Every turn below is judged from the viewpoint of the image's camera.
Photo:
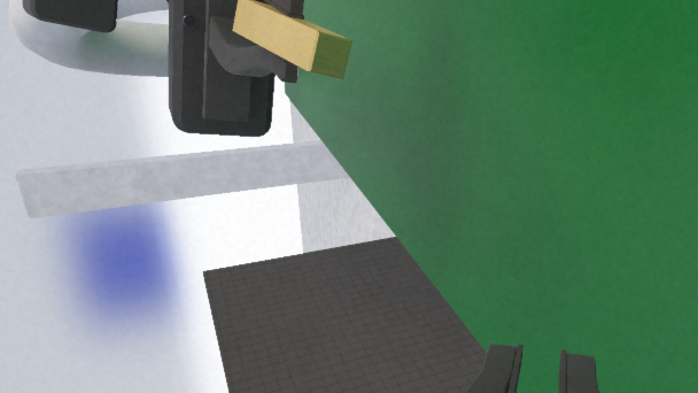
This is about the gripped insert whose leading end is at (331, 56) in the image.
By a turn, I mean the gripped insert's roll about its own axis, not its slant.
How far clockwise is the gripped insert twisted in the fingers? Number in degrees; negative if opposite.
+7.7

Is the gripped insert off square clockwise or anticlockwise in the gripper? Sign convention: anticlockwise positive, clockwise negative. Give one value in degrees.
-7.7
